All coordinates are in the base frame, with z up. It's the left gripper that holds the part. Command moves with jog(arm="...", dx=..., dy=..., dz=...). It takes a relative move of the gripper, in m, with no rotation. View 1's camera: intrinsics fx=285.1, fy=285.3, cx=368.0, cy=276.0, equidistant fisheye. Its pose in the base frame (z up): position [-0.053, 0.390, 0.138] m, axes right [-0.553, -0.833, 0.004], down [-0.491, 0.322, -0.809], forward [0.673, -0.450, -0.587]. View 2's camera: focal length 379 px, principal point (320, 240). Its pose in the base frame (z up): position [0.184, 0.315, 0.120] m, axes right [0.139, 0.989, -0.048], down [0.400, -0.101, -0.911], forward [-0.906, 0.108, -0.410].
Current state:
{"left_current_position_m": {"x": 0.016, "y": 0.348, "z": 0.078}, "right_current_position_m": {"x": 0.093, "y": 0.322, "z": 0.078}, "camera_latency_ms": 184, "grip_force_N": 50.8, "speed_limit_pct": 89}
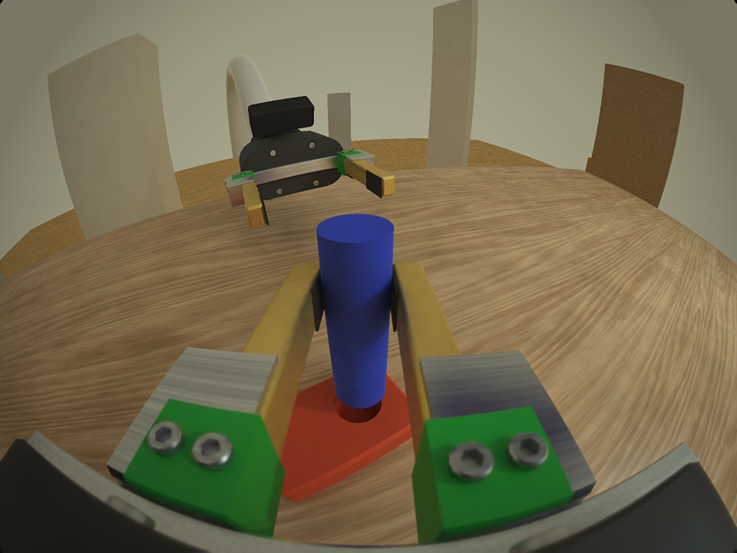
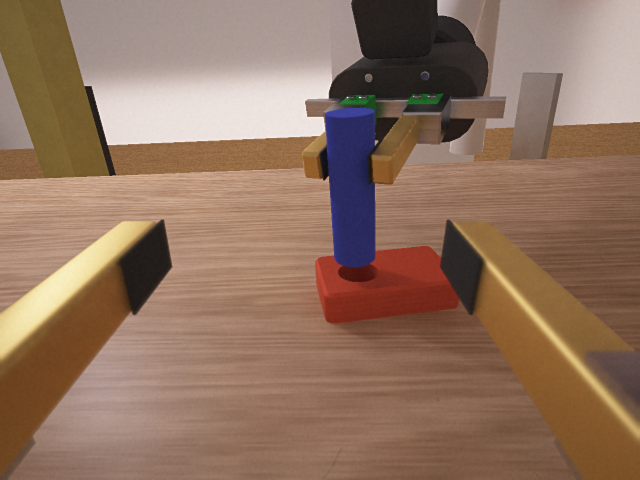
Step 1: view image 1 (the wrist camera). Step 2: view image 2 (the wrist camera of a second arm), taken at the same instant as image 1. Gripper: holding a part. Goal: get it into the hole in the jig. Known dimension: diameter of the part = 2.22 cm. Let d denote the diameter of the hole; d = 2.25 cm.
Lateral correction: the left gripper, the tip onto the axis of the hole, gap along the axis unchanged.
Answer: jog(arm="left", dx=-0.001, dy=0.002, dz=0.000)
